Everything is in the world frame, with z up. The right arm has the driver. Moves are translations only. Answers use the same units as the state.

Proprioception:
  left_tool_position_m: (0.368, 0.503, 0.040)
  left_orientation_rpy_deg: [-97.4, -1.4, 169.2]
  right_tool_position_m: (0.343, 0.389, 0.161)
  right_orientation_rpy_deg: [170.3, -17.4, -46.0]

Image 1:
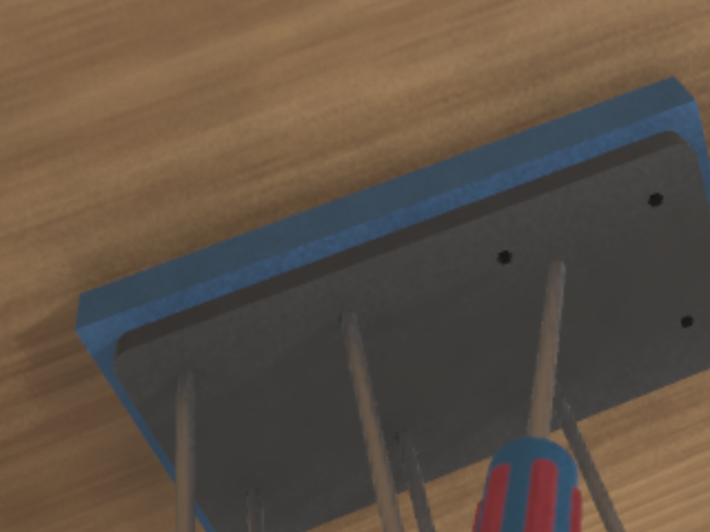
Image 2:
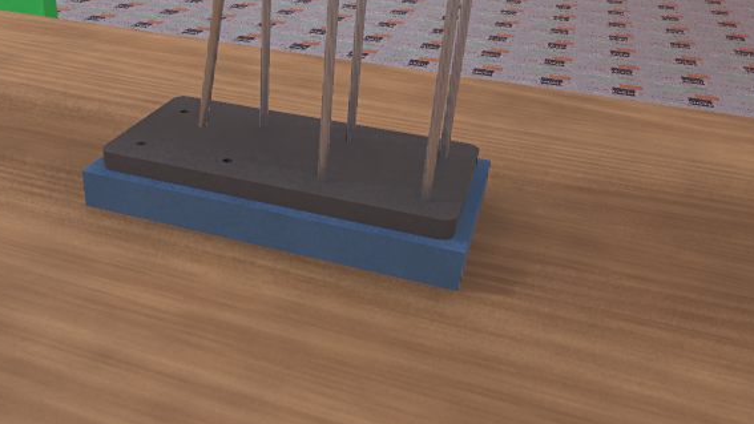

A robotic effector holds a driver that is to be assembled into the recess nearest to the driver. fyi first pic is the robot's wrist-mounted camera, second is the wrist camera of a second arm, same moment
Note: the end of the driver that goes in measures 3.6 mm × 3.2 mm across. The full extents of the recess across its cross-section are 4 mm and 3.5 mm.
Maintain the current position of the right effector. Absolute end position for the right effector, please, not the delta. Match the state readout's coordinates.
(0.343, 0.389, 0.161)

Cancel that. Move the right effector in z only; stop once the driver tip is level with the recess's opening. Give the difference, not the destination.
(0.000, 0.000, -0.013)
